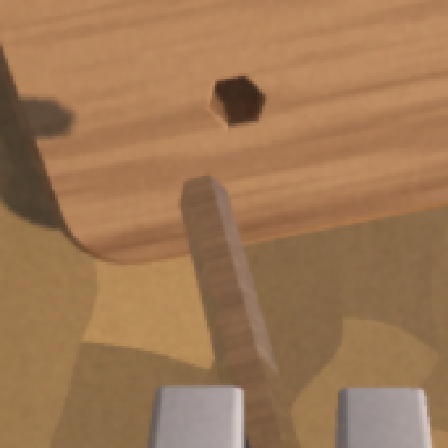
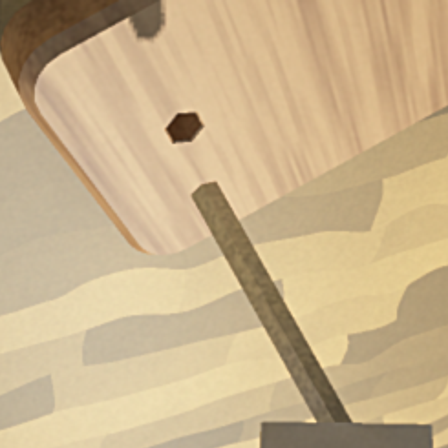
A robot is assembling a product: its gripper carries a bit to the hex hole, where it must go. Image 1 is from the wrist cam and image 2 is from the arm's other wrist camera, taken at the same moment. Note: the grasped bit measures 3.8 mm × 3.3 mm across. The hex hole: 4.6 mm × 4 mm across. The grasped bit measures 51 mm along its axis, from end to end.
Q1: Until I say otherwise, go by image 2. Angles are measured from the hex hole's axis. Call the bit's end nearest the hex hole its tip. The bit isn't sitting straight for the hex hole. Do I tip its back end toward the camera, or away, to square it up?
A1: Toward
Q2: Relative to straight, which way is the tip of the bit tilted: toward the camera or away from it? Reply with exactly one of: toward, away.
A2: toward
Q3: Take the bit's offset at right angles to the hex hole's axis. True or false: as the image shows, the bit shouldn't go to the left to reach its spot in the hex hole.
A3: True
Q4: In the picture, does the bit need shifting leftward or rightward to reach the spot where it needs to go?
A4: It needs shifting rightward.
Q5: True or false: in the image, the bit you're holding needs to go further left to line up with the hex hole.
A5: False
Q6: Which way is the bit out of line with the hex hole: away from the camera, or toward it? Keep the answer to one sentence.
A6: It is out of line toward the camera.
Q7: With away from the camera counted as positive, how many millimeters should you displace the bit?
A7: 2.6 mm
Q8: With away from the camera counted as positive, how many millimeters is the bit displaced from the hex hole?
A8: -2.6 mm
